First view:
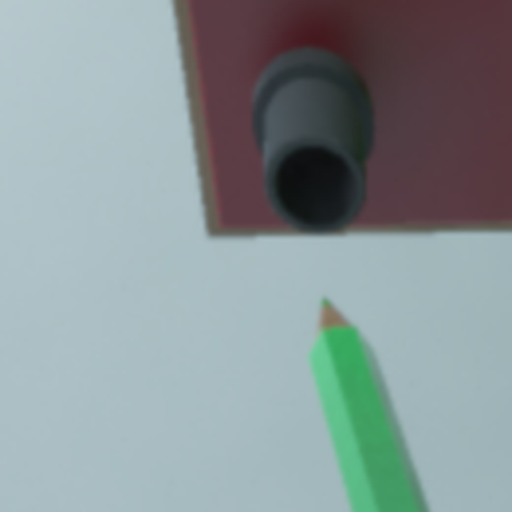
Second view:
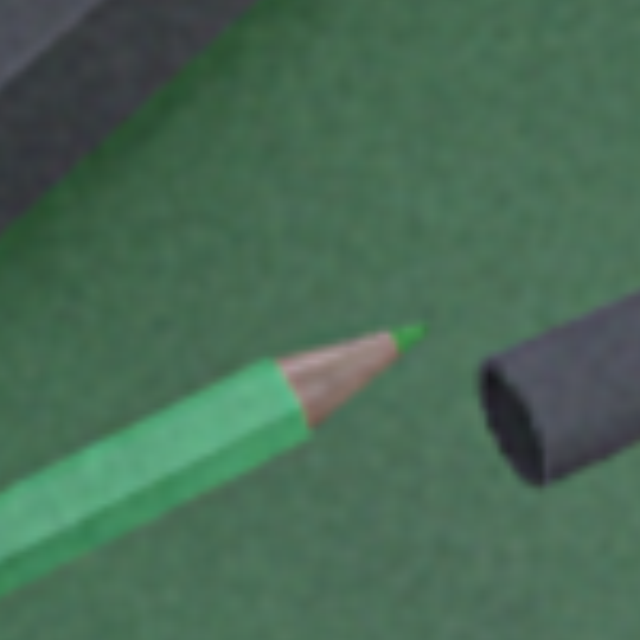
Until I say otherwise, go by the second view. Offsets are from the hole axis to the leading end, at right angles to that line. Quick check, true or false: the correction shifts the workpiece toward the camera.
True
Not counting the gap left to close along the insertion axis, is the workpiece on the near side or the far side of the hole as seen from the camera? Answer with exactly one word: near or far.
far
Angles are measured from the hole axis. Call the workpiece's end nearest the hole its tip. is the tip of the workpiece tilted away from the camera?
no
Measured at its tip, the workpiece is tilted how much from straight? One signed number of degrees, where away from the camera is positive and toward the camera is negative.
-7°
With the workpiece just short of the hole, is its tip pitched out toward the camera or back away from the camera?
Out toward the camera
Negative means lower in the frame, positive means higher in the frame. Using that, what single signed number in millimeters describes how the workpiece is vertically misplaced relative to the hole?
+12 mm
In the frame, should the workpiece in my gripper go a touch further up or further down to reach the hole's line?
down
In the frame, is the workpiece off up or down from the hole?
up
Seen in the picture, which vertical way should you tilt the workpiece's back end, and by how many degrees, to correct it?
Up, 3°
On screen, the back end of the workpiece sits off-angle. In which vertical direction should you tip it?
Up
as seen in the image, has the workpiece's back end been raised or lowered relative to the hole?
it's been lowered.
